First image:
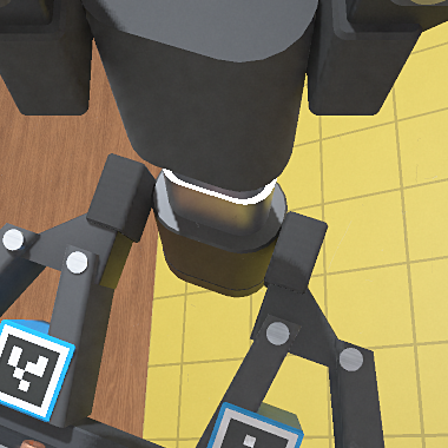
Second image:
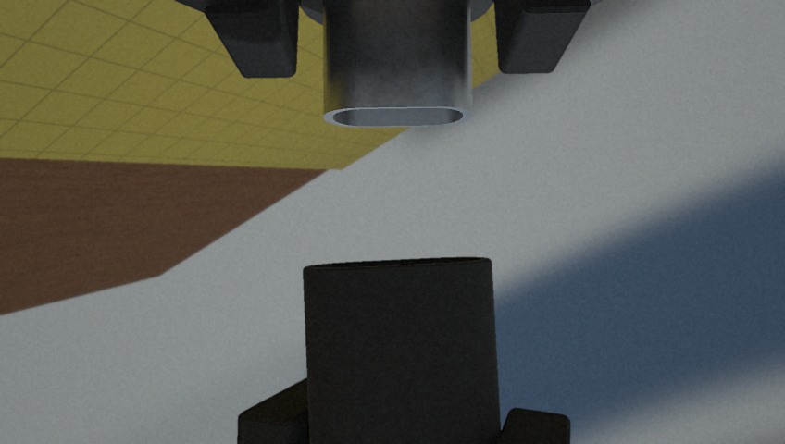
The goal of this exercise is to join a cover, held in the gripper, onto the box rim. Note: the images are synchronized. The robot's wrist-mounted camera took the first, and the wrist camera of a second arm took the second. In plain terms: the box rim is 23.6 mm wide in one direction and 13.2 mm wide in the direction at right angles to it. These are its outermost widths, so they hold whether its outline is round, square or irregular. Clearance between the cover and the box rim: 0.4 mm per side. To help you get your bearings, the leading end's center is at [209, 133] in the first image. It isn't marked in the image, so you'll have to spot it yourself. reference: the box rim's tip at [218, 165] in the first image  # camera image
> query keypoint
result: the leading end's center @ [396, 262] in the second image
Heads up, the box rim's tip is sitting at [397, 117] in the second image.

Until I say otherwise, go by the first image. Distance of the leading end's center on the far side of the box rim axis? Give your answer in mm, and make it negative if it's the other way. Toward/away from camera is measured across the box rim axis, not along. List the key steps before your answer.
The first image: leading end at [209, 133], box rim at [218, 165]
The second image: leading end at [396, 262], box rim at [397, 117]
Let g be the gap along the axis, d the offset away from the first image's camera, and s the offset to the right in the first image
s ≈ -1.7 mm
In the first image it looks 5.1 mm out along the axis: 0.44 g + 0.9 d + 0.01 s = 5.1
In the second image it looks 20.8 mm out along the axis: 0.97 g + 0.22 d + 0.08 s = 20.8
Solving: g = 22.8 mm, d = -5.5 mm
So: -5.5
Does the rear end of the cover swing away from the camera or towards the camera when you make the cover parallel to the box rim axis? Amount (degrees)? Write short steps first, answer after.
If it were straight, the cover would be seen about 29° from end-on
It's seen about 30° from end-on
Its rear end leans 30 - 29 = 1° away from the camera, so its leading end points towards the camera
So: 1° towards
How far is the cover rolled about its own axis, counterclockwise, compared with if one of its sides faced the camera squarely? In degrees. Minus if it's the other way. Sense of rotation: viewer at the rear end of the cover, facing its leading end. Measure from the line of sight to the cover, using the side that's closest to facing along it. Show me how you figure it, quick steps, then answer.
Across its leading end, its midline runs from [132, 108] to [290, 158]
Square to the camera, that would run from [125, 142] to [294, 123]
So it's rolled about 26° clockwise
So: -26
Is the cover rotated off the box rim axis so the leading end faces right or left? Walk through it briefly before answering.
Leading end at [209, 133]
20 mm back along its center line: [202, 55]
If it were straight, that would be at [207, 56]
The difference has a component of 5.2 px left
At about 7.63 px/mm, that's 5.2 / 7.63 = 0.7 mm
Its rear end leans asin(0.7 / 20) = 2° that way, so its leading end points right
So: right
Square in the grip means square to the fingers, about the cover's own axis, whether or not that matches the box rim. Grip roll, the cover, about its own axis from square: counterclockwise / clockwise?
clockwise
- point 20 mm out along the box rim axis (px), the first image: [219, 111]
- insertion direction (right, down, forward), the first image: [0.06, 0.27, 0.96]
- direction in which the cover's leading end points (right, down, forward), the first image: [0.09, 0.28, 0.96]
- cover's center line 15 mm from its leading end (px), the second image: [401, 364]
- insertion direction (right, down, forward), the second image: [-0.01, -1.00, 0.02]
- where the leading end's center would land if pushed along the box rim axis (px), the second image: [395, 108]
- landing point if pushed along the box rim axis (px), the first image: [210, 191]
